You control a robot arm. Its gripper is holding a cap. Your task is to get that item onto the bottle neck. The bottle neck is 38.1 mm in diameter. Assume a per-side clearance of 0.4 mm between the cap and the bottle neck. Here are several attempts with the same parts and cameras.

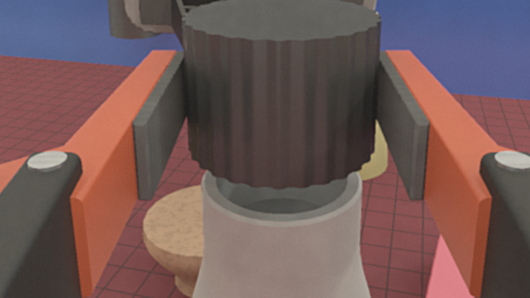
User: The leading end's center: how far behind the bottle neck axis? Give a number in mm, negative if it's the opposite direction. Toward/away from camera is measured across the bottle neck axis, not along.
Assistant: 0
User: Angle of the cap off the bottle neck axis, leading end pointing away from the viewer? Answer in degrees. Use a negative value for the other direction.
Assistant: 0
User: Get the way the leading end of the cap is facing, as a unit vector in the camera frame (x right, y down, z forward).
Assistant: [0.00, 0.96, 0.27]

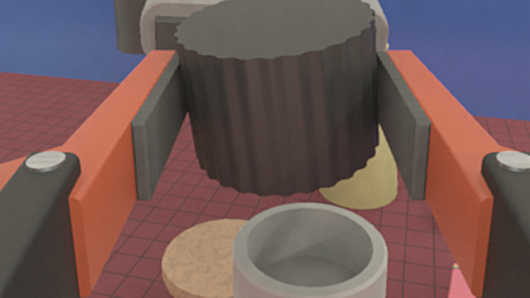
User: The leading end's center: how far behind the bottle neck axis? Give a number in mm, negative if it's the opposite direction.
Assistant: 2
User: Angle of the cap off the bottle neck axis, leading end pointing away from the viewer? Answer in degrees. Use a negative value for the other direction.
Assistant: 6
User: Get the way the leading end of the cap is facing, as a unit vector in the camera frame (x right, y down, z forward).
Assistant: [0.10, 0.92, 0.37]

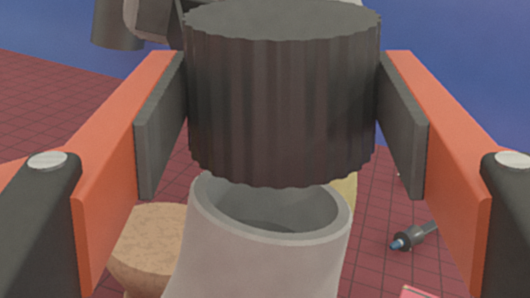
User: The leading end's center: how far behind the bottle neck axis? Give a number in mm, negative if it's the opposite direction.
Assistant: 3
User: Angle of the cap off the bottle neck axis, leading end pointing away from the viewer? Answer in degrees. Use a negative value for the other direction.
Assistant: 5
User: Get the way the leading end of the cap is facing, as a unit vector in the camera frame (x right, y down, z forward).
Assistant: [0.00, 0.96, 0.27]

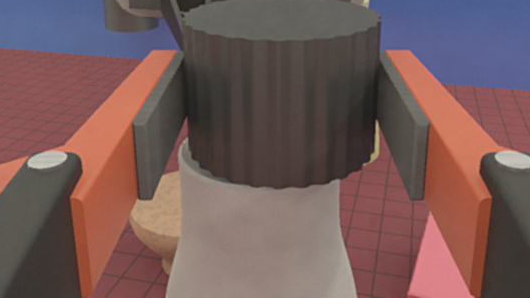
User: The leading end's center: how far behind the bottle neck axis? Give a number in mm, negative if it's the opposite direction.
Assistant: -1
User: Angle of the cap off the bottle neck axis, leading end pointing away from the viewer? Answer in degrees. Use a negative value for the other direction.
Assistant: 0
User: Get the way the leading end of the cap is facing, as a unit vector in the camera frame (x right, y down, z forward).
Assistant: [0.00, 0.96, 0.27]

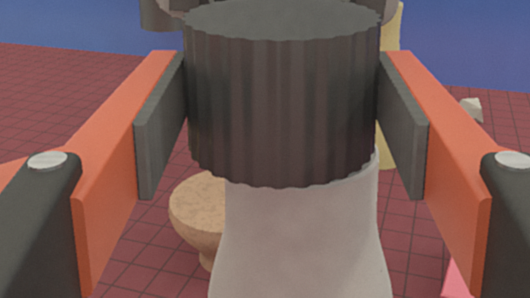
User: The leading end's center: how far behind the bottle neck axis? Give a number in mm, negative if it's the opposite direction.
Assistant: -6
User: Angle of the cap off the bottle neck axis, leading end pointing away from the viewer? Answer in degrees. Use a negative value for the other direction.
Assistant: 0
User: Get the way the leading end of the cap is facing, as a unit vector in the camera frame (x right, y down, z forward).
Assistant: [0.00, 0.96, 0.27]

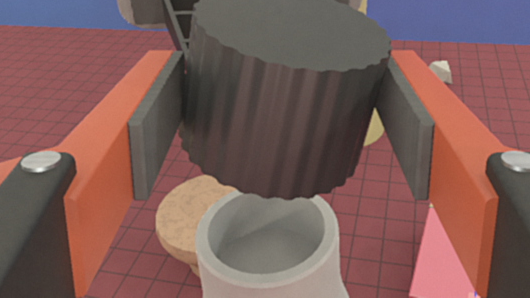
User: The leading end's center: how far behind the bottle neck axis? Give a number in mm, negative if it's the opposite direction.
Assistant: -3
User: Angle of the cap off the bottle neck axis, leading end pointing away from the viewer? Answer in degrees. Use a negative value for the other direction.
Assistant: 2
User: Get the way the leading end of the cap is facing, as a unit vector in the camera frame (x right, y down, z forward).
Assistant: [-0.18, 0.89, 0.42]

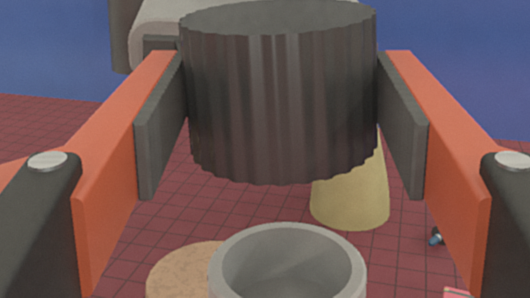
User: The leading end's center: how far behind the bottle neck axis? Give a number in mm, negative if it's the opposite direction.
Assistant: 3
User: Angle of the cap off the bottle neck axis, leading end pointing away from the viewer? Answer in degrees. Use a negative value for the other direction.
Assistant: 0
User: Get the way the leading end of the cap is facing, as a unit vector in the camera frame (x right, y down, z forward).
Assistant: [0.05, 0.97, 0.24]

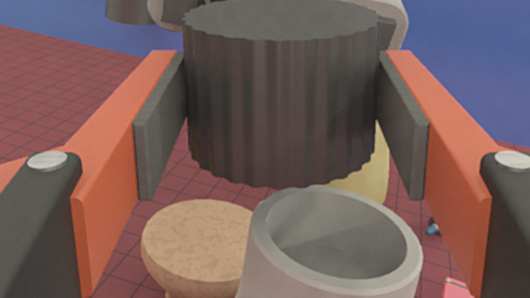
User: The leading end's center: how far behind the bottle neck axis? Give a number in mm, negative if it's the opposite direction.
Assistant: 10
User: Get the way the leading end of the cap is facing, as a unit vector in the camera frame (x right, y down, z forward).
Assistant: [0.00, 0.96, 0.27]
